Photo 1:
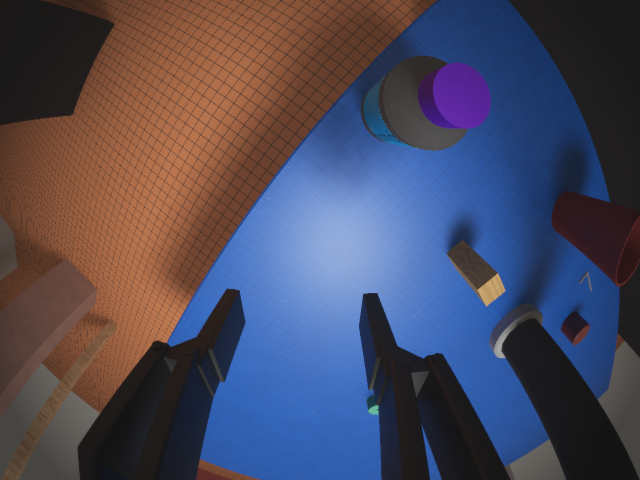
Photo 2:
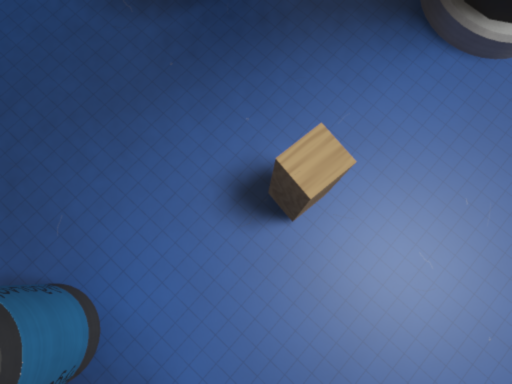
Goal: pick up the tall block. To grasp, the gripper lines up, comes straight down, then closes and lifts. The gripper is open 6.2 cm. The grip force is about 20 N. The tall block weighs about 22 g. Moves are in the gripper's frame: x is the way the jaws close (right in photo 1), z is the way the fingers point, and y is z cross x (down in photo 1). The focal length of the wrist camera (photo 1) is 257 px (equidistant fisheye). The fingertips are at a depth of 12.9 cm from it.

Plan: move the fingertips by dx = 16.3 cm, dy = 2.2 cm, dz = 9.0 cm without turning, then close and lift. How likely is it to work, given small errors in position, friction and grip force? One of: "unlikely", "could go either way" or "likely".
likely

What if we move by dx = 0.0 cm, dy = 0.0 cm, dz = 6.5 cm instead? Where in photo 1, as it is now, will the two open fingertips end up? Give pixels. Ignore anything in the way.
(266, 252) and (349, 254)

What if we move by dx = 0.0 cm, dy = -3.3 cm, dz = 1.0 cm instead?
(239, 241) and (364, 244)

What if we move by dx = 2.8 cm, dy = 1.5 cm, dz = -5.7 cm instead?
(285, 423) and (435, 415)

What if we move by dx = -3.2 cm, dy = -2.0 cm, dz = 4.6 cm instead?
(213, 237) and (304, 238)
